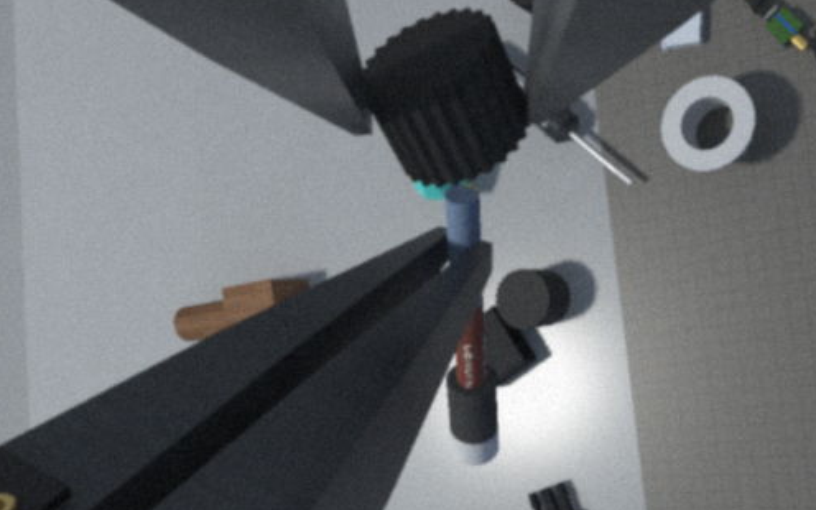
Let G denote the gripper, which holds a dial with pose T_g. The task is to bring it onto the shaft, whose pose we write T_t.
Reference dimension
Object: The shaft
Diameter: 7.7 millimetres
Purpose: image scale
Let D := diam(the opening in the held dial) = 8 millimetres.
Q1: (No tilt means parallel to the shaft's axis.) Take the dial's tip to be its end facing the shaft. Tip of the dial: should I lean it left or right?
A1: Left.
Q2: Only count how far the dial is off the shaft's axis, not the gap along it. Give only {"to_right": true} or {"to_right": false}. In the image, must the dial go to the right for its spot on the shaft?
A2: {"to_right": false}
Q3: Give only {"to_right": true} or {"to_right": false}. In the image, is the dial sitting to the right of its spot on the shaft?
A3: {"to_right": true}
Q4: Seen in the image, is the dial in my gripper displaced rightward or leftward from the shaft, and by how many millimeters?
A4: Rightward, 1.3 mm
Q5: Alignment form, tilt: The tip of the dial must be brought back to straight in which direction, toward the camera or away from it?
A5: The tip must be brought back 3° toward the camera.
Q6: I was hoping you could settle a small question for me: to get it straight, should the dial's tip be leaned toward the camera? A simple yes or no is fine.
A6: Yes
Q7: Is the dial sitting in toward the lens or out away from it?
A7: in
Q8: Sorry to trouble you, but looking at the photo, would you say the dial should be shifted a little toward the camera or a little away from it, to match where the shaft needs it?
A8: away
